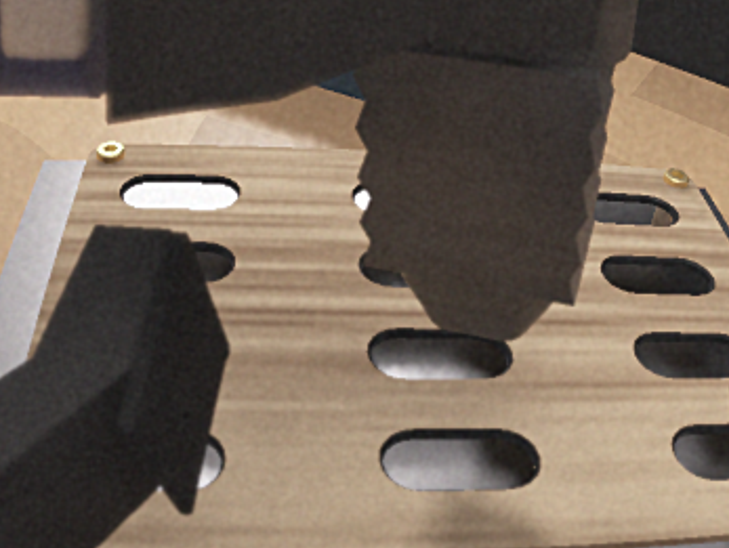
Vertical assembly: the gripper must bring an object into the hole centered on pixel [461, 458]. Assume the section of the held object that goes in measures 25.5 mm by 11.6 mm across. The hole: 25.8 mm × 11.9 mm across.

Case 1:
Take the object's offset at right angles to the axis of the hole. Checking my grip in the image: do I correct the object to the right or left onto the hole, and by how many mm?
Right, 2 mm
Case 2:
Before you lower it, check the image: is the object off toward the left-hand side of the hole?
Yes
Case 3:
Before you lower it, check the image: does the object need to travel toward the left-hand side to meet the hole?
No
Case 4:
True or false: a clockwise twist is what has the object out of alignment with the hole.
True
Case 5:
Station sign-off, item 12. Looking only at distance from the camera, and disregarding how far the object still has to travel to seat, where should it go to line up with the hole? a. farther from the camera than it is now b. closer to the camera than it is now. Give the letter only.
b
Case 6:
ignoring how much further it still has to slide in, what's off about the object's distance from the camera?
it's too far
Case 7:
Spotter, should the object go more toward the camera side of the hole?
Yes
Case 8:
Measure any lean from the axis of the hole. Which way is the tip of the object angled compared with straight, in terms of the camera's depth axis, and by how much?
Away from the camera, 4°
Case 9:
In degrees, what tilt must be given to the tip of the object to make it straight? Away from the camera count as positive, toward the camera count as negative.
-4°
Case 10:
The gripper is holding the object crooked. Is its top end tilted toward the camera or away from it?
toward
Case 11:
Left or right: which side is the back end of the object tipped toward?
Left
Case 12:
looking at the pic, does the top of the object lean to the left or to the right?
left
